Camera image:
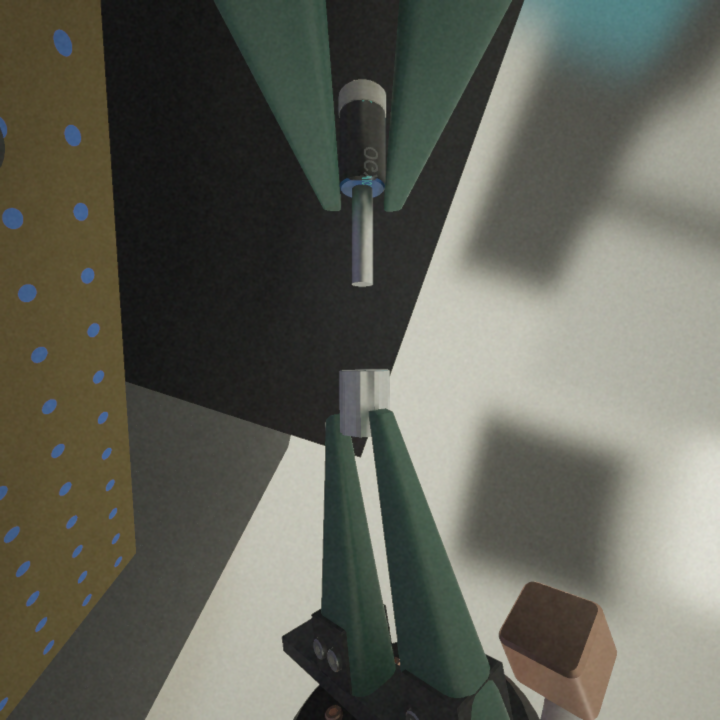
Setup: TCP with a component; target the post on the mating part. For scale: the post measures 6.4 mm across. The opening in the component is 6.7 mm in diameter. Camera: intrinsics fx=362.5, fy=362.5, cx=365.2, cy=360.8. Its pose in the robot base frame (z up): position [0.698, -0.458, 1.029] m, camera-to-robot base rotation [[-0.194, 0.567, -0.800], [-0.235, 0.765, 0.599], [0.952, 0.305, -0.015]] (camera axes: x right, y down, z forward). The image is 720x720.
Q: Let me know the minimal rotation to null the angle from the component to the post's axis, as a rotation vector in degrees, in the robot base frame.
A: [0, 0, 0]
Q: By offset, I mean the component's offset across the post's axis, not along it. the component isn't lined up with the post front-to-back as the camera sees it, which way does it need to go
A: back, away from the camera
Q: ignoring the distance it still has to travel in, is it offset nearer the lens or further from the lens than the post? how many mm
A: nearer the lens, 3.6 mm
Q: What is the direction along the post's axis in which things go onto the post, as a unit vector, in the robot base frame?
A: [-0.57, -0.77, -0.30]
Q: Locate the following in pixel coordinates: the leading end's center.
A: (364, 370)
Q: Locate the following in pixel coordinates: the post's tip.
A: (362, 284)
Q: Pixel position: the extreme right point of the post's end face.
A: (372, 284)
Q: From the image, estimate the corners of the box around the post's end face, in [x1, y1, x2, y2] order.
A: [351, 282, 372, 286]
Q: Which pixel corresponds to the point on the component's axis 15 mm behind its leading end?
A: (365, 420)
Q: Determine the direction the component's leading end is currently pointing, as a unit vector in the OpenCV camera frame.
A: [-0.01, -1.00, 0.01]
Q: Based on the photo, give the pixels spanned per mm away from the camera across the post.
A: 0.7
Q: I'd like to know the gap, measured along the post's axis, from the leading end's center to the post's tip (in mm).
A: 26.5 mm
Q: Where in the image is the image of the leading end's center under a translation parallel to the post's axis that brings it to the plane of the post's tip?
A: (365, 281)
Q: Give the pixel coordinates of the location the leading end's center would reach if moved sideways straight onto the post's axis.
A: (362, 369)
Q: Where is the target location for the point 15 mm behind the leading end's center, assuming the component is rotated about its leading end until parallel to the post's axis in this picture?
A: (364, 419)
